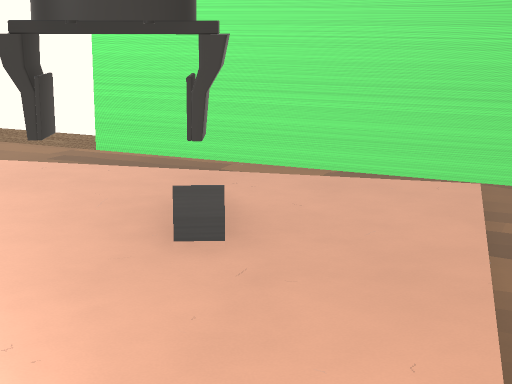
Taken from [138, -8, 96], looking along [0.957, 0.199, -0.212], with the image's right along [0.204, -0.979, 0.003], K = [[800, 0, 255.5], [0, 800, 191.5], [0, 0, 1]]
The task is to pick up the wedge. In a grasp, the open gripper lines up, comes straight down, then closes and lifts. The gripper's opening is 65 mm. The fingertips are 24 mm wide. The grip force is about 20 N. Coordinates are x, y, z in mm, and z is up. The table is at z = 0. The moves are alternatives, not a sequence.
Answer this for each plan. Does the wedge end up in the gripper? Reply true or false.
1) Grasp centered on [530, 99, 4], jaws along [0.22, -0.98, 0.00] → true
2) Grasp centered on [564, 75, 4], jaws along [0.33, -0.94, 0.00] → false
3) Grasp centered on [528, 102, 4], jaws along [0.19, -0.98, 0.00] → true
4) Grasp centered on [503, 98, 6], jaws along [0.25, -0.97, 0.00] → true
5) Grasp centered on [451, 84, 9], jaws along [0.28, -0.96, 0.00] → false
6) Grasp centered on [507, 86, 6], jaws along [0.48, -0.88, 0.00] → true
